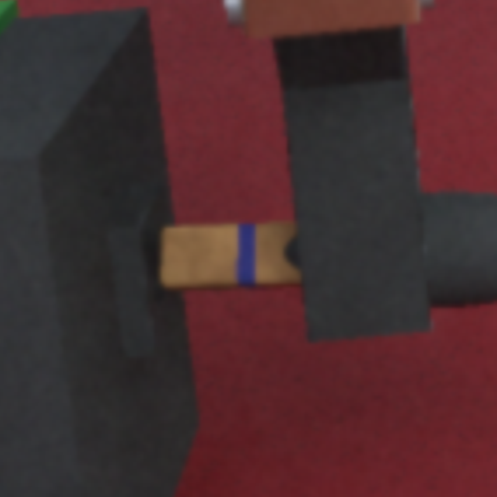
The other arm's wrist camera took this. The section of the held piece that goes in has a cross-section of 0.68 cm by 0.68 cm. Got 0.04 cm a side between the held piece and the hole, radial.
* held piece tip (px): (171, 259)
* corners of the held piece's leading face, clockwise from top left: (162, 226), (181, 232), (180, 291), (160, 287)
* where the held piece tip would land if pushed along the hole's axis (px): (152, 260)
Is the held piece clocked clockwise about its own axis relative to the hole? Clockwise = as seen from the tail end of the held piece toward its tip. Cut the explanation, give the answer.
yes
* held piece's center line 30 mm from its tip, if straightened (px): (429, 240)
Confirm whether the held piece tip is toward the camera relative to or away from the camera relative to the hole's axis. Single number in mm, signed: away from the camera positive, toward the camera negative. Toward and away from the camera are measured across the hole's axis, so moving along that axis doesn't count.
-3.8
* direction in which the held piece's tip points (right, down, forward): [-0.98, 0.08, 0.20]
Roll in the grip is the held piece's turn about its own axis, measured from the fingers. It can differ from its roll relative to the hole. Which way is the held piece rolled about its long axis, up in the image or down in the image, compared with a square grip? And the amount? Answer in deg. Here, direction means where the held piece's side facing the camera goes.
up, 21°
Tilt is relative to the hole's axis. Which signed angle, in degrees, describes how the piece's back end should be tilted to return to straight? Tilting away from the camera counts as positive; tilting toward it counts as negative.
+7°
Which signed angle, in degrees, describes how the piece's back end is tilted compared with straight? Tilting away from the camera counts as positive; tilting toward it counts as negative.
-7°
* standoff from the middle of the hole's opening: 2.2 mm
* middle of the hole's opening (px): (159, 265)
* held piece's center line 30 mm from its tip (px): (425, 250)
